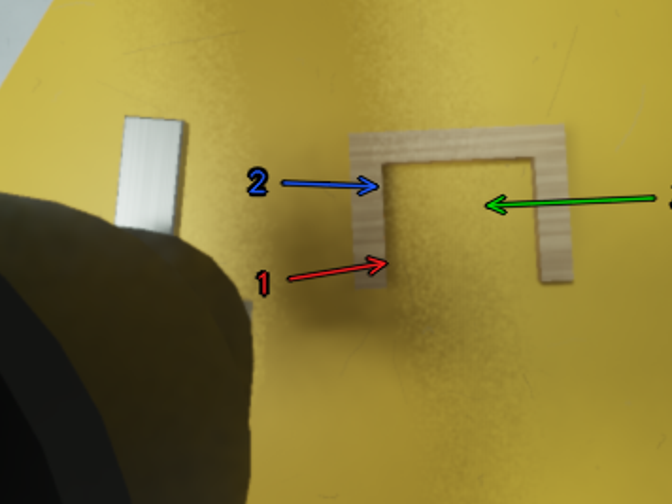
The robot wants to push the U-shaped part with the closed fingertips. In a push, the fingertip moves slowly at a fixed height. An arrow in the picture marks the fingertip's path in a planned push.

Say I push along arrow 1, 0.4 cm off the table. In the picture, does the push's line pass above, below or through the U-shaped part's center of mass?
Below it

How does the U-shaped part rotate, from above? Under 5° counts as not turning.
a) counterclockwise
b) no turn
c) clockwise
a
